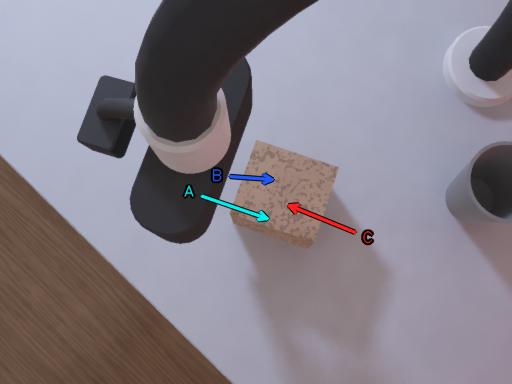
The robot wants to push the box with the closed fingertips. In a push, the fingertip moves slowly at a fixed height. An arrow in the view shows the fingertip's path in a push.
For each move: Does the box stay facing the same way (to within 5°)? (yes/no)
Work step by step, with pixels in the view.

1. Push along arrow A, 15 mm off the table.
Center of mass: (283, 197)
Path: (202, 196) to (267, 218)
Looking along the push, its line passes 23 mm right of the center of mass.
Pushing on the right turns it counterclockwise.
Answer: no
